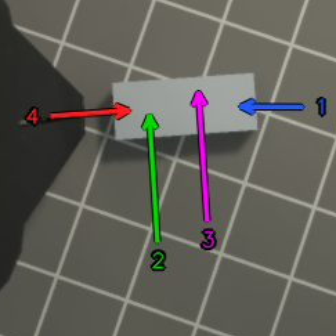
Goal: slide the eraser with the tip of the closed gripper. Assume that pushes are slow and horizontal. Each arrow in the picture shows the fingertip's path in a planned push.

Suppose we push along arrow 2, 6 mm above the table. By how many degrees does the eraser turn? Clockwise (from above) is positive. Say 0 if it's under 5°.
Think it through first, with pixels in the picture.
The push goes from [157, 240] to [149, 116].
In the picture, it goes mostly up.
The center of mass is at [185, 106].
The push's line passes left of the center of mass.
Pushing up, left of the center of mass, turns it clockwise.
Answer: 26
